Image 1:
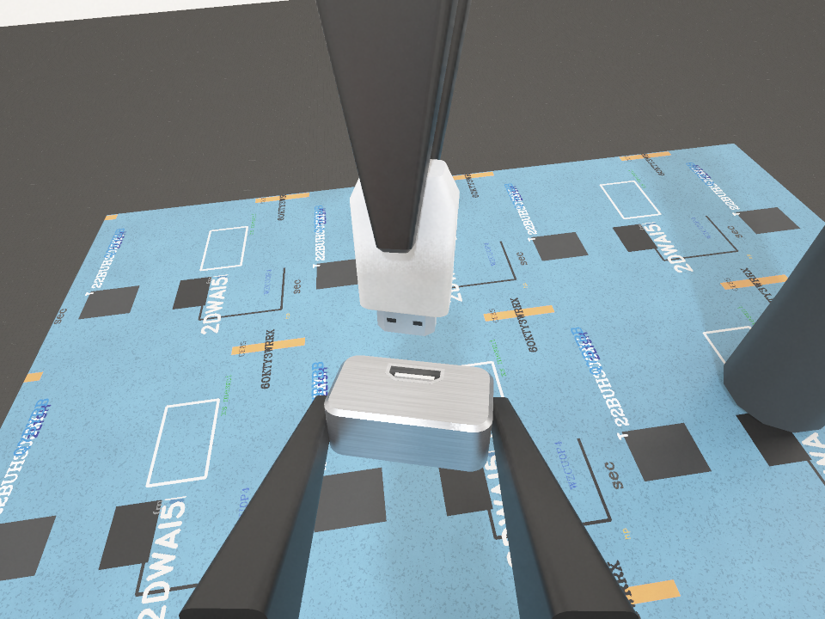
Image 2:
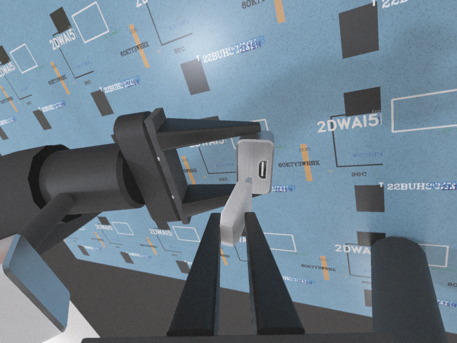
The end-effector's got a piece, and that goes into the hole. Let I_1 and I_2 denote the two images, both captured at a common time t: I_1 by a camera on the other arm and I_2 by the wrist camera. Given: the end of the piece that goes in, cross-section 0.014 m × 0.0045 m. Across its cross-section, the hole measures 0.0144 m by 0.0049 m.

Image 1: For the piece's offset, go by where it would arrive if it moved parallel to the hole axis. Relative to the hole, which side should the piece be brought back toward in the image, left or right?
Right

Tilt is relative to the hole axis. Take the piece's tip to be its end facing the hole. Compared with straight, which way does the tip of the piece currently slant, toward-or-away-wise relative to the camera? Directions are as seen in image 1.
Away from the camera

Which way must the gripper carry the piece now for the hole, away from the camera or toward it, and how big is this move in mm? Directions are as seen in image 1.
Away from the camera, 7.6 mm.

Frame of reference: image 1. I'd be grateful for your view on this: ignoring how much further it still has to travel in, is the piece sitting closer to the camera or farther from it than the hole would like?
closer
